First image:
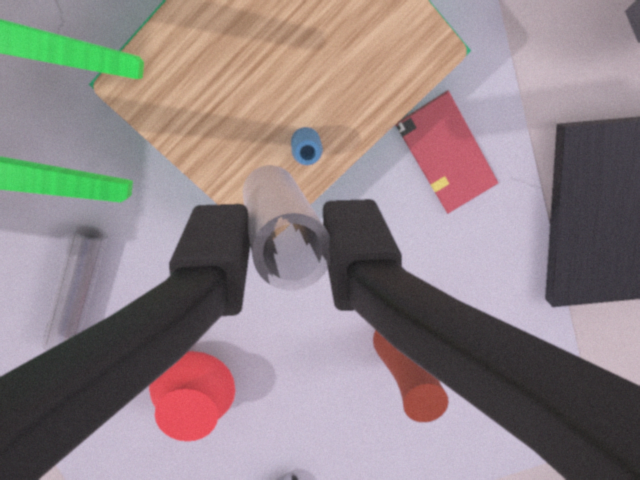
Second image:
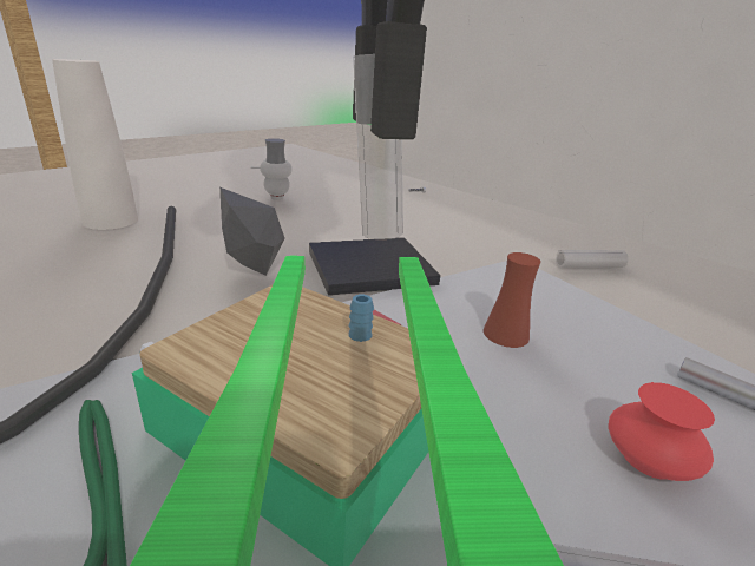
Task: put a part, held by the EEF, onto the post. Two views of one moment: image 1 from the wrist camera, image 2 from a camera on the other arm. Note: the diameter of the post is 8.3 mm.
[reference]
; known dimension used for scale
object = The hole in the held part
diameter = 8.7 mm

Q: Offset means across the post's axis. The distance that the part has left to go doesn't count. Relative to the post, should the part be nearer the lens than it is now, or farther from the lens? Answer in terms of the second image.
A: Farther

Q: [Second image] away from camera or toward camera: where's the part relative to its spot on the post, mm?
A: toward camera, 8.3 mm

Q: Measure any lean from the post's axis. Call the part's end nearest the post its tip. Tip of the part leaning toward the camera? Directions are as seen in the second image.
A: Yes

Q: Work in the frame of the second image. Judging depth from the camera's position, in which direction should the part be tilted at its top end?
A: Toward the camera's position

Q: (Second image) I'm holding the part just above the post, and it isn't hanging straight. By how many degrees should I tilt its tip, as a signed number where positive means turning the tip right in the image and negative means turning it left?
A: -6°

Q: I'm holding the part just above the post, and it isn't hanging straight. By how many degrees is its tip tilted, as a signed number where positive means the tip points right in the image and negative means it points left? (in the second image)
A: 6°

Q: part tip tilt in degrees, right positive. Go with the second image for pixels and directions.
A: 6

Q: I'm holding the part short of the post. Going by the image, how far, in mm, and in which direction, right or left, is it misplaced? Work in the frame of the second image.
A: 4.9 mm, right

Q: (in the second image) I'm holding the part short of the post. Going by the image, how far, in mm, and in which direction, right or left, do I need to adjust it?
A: 4.9 mm, left

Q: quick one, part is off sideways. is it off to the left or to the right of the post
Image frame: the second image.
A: to the right
